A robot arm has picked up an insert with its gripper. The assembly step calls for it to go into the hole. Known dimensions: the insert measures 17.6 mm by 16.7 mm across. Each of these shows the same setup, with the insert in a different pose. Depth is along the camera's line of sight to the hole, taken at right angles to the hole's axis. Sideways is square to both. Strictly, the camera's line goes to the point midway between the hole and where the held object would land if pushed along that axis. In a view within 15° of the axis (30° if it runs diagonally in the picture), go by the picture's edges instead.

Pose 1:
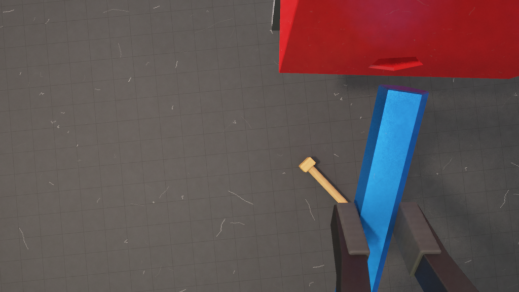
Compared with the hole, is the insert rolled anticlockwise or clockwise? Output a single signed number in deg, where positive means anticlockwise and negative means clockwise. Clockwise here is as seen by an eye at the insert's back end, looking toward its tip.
0

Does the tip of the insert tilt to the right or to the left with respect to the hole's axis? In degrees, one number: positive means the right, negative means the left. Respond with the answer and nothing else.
12

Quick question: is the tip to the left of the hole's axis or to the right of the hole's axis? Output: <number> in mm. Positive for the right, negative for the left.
3.1

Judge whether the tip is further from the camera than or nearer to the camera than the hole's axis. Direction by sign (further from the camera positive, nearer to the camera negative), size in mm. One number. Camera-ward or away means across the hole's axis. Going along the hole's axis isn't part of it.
-7.0

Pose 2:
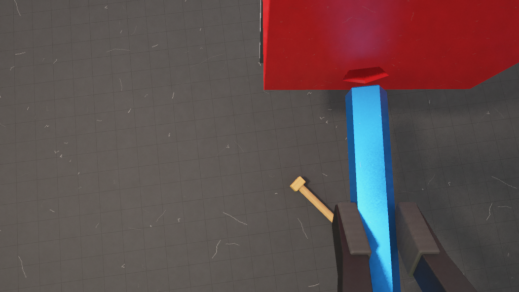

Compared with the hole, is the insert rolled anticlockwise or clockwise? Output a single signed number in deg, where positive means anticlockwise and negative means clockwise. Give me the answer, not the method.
0

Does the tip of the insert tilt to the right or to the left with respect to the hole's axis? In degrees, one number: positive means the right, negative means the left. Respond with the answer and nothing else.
0

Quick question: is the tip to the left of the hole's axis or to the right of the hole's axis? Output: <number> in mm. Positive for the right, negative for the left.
0.0

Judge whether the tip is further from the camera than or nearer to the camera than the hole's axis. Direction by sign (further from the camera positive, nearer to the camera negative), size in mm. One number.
0.0
